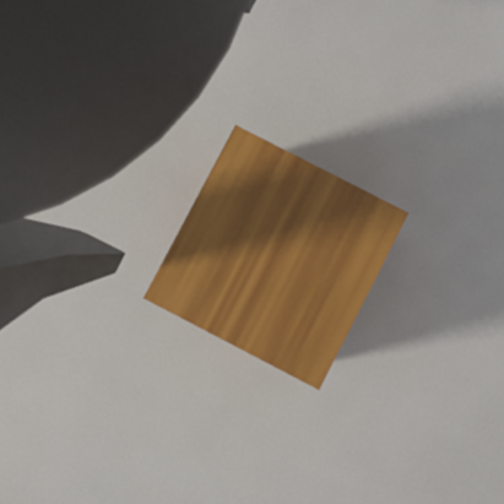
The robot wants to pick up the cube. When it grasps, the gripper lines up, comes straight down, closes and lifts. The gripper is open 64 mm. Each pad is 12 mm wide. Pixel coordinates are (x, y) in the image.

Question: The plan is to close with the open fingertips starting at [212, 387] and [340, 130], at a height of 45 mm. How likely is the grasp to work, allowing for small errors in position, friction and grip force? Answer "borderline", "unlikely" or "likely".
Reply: borderline
